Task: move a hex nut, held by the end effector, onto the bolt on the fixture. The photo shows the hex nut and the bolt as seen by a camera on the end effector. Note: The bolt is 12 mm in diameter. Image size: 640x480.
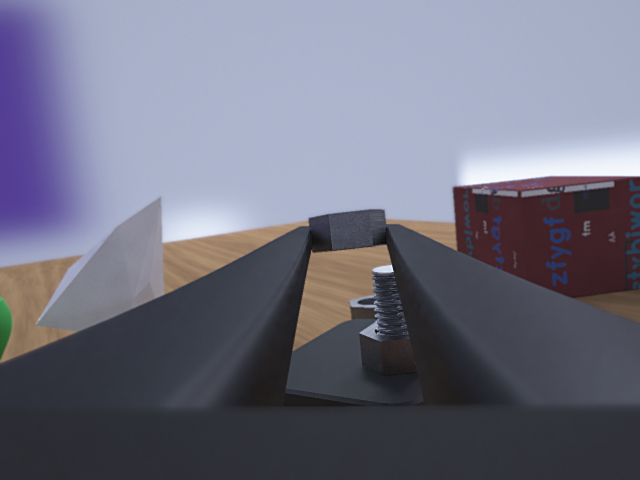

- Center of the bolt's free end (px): [390, 268]
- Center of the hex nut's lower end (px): [350, 248]
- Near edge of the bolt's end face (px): [391, 272]
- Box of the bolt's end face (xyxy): [371, 264, 410, 272]
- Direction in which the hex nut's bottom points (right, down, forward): [0.11, 0.99, -0.01]

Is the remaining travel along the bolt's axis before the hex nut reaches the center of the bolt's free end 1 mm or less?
No
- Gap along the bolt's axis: 7 mm
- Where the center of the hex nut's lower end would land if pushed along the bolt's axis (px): [352, 273]

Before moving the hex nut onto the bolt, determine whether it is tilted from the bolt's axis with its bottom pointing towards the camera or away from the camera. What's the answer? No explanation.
Towards

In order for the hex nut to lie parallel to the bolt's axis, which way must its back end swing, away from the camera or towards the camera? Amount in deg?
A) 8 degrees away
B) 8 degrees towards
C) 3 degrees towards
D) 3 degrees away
B

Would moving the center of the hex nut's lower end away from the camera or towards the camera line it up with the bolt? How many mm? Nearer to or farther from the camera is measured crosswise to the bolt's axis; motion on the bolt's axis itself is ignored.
3 mm away

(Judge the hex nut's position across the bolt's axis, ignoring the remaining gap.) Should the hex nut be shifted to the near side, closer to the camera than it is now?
No

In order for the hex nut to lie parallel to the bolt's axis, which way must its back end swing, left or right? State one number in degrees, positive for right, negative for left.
1
